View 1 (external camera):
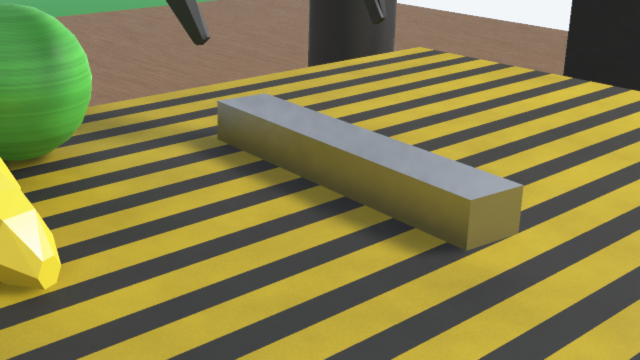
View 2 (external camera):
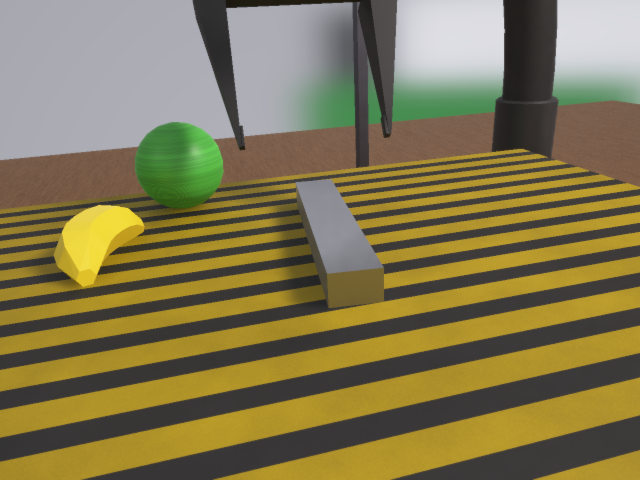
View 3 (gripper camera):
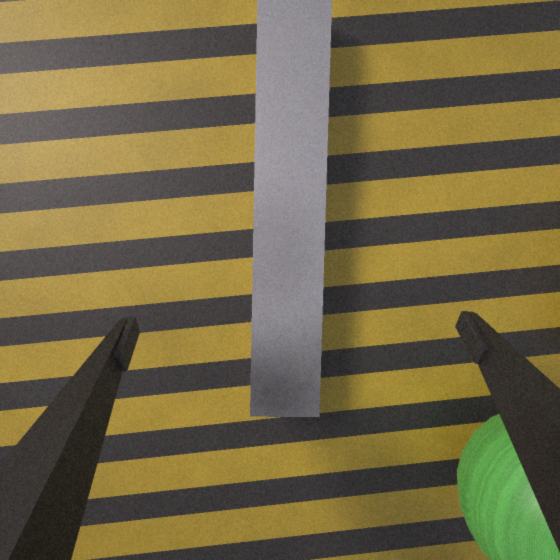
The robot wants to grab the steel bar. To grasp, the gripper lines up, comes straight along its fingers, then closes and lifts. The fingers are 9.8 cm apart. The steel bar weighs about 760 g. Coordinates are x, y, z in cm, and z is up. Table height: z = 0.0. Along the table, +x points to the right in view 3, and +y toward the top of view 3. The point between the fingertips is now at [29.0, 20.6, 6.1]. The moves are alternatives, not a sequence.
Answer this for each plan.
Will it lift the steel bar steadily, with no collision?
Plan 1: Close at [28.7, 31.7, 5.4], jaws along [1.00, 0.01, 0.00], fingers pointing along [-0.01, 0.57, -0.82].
No
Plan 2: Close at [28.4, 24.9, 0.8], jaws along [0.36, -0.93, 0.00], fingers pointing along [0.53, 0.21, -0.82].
No
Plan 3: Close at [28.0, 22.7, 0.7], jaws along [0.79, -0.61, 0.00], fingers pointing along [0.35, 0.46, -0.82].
No
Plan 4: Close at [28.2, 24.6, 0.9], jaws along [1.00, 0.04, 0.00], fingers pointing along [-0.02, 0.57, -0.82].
Yes
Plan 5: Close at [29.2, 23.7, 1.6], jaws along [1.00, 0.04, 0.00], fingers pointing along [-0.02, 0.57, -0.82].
Yes
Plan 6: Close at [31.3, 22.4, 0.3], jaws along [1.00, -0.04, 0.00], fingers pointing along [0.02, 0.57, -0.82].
No
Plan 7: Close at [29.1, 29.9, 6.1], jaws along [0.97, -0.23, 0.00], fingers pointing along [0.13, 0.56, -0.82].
No
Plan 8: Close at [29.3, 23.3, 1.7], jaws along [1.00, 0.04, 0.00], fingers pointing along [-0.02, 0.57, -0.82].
Yes
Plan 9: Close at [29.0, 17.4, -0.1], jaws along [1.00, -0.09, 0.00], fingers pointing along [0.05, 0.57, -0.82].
No
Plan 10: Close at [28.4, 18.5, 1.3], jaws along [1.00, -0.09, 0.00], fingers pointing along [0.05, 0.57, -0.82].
No
